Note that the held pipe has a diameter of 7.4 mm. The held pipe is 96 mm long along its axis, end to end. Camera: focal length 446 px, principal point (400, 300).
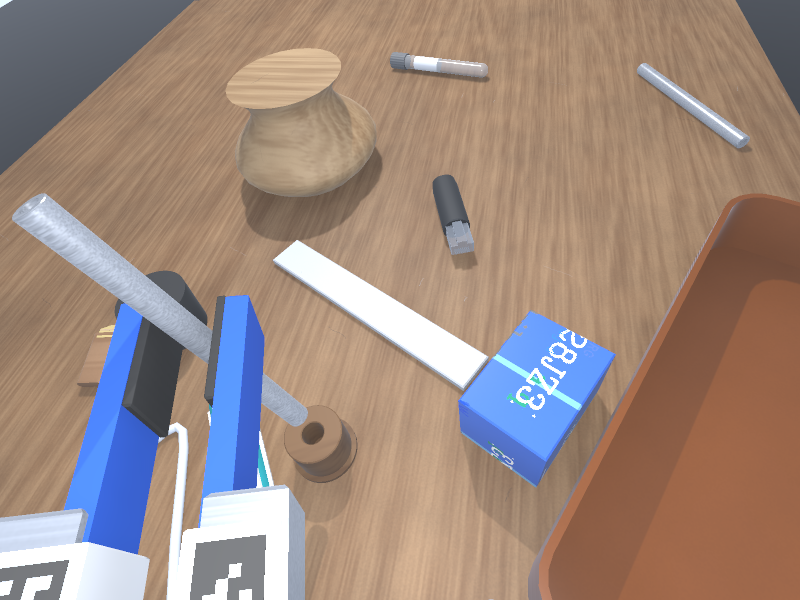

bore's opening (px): (312, 432)
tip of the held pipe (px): (298, 416)
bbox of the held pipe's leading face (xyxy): [288, 406, 307, 426]
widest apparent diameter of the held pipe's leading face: 23 px
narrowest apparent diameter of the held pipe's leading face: 16 px
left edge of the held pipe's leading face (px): (289, 417)
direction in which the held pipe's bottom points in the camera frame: [0.36, 0.60, 0.72]
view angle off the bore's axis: 28°
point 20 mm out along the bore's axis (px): (295, 411)
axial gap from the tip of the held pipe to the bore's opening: 16.5 mm
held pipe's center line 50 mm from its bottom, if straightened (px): (235, 338)
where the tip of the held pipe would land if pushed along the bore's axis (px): (312, 433)
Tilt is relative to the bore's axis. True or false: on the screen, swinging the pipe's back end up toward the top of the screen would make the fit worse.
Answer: True
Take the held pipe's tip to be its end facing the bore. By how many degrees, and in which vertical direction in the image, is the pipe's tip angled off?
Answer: 2° down
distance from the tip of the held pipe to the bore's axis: 0.2 mm
